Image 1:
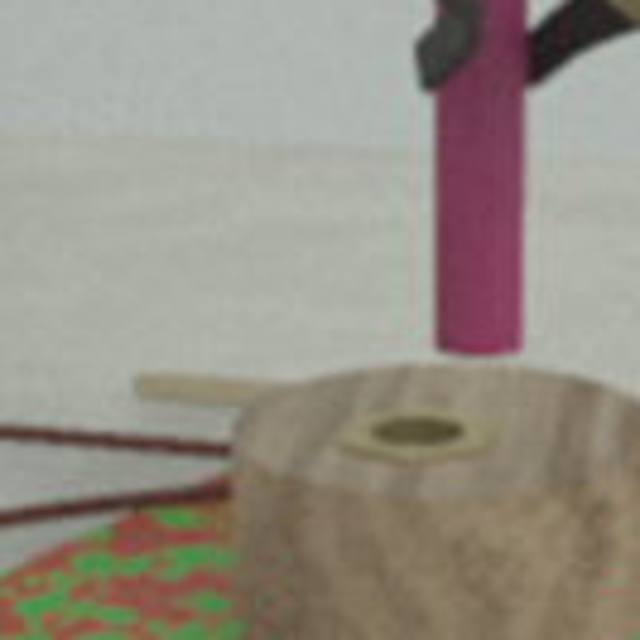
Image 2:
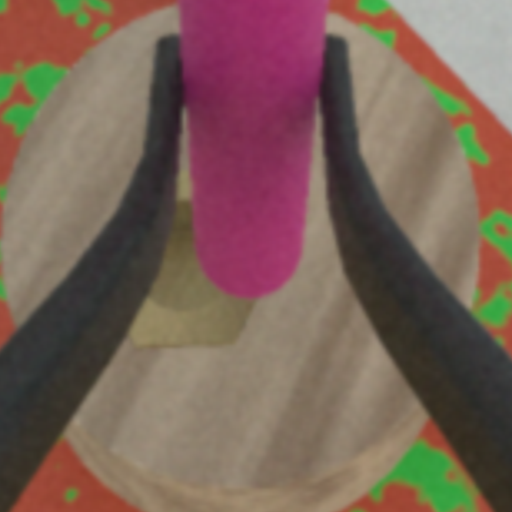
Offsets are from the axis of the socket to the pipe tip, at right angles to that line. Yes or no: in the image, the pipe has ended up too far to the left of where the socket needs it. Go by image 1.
No
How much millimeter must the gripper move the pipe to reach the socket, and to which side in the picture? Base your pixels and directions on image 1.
10 mm to the left
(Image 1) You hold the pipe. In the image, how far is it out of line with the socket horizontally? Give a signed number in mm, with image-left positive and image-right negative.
-10 mm
